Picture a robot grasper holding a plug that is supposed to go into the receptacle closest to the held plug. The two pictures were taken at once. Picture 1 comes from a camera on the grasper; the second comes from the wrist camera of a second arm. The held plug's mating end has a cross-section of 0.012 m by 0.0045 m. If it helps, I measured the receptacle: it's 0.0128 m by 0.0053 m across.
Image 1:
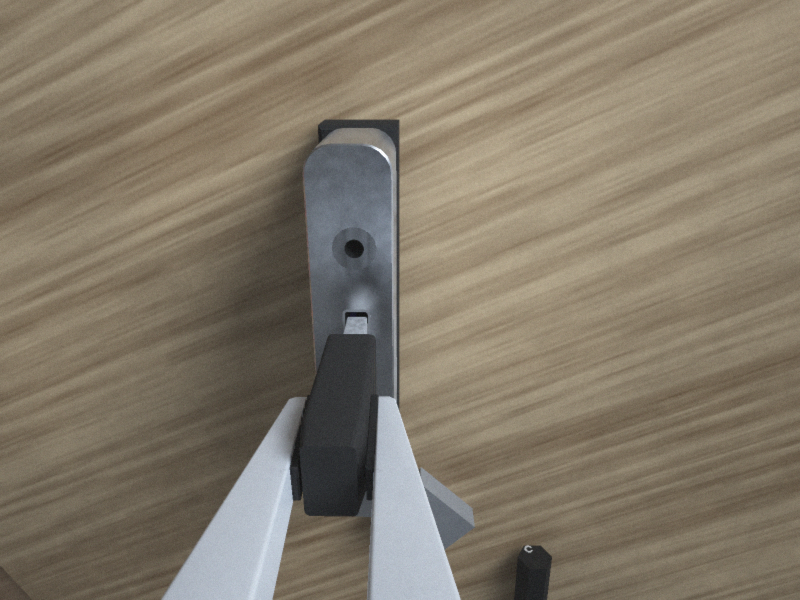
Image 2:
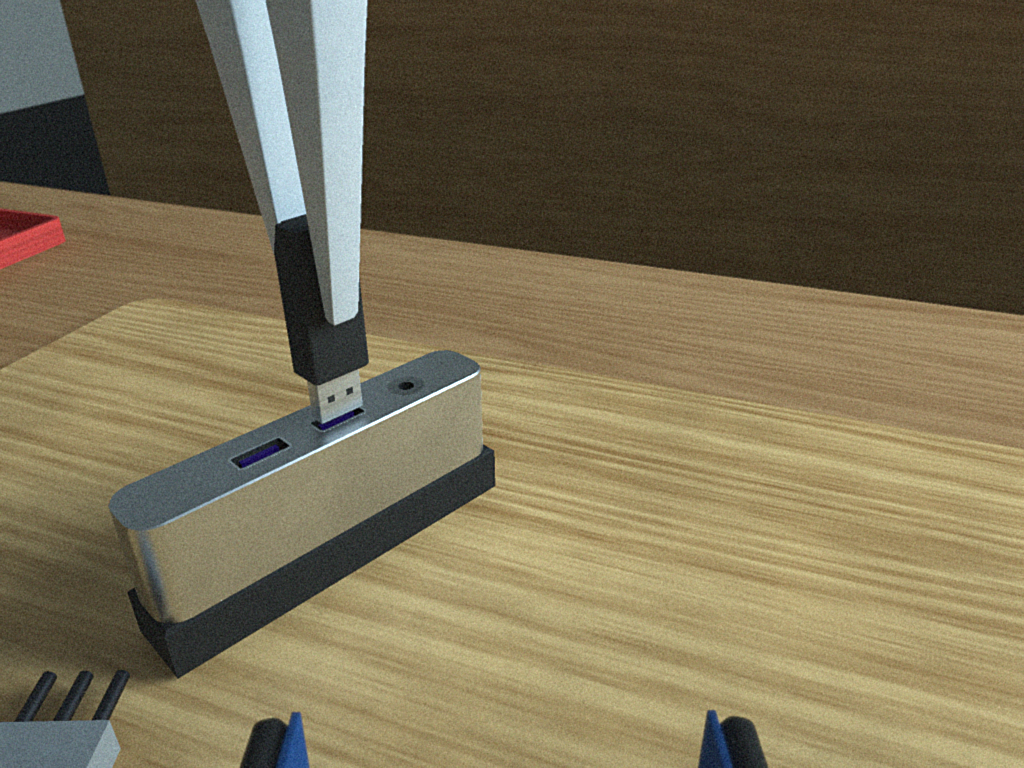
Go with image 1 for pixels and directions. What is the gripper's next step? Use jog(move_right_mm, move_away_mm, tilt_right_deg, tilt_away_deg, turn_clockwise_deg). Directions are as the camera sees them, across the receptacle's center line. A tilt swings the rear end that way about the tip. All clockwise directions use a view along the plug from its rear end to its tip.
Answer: jog(-0.4, 0.0, 0, 0, 0)
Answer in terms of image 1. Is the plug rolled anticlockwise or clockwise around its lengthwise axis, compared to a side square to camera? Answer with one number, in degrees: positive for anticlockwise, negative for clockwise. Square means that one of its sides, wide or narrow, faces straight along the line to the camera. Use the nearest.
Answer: 11.7
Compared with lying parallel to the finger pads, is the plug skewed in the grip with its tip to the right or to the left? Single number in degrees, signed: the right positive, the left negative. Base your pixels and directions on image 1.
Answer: 1.7
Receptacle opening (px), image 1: (357, 336)
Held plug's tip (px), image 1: (357, 340)
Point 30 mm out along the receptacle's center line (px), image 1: (343, 409)
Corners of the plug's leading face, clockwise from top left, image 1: (347, 316), (367, 316), (368, 363), (349, 363)
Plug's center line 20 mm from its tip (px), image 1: (348, 386)
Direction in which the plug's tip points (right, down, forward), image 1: [0.02, -0.39, 0.92]
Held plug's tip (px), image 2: (338, 411)
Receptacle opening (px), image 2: (338, 417)
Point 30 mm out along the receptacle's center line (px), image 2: (322, 306)
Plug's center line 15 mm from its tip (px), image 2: (330, 357)
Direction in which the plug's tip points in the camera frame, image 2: [0.01, 0.87, 0.50]
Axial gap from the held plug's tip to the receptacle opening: 1.8 mm
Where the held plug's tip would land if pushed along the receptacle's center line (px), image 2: (338, 417)
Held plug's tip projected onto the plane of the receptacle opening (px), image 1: (358, 336)
